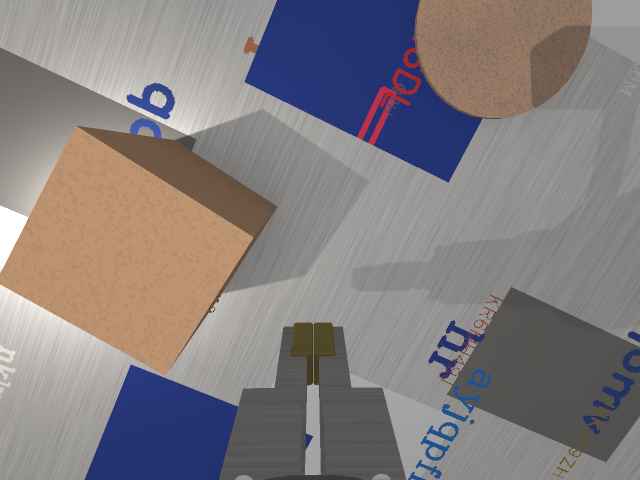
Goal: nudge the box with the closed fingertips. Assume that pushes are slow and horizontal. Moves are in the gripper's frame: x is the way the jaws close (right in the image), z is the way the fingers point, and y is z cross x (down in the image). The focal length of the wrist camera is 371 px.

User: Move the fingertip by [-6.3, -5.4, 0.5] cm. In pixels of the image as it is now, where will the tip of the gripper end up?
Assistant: [174, 226]

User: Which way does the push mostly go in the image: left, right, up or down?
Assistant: left

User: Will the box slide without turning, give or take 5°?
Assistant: No
